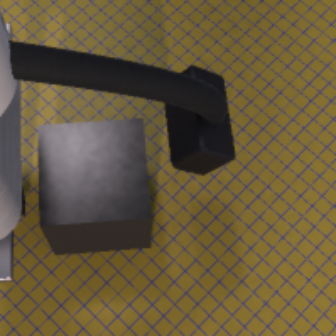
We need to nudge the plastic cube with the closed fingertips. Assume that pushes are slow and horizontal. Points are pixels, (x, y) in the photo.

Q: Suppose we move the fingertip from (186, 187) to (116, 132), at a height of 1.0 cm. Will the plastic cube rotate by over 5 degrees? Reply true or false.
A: true
